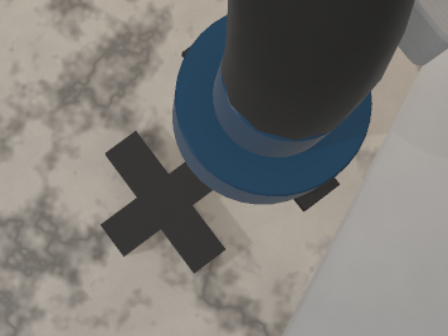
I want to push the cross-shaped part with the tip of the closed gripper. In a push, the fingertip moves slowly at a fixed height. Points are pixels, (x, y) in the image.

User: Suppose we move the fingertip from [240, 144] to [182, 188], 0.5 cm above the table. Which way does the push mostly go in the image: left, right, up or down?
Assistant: left

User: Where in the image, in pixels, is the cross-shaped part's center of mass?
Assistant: [164, 201]

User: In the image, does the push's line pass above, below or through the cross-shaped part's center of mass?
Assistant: Through it

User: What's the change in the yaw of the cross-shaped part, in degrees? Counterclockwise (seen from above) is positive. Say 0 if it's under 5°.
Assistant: 0
